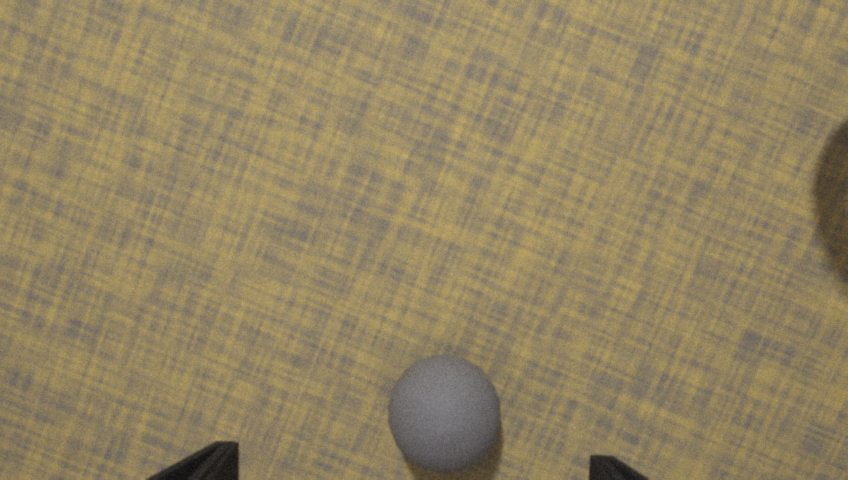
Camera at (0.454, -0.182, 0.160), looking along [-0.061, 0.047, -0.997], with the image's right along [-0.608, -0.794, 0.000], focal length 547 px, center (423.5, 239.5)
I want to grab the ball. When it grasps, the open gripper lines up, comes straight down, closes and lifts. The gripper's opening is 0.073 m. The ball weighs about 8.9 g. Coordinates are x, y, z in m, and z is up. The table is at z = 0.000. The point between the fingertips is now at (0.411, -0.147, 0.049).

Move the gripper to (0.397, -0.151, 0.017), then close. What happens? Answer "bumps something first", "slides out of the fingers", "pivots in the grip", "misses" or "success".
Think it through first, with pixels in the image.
Open fingertips: (326, 432) and (597, 442)
Their height above the table: 0.017 m
Way in: clear.
The fingers overlap it by 0.014 m from their tips.
Width at the pads: 0.029 m
Once gripped, the pads press on it about 15° from head-on.
Weight: about 8.9 g
Center of mass: (444, 412), 0.006 m horizontally from the middle of where it's gripped
The pads can hold that.
Answer: success
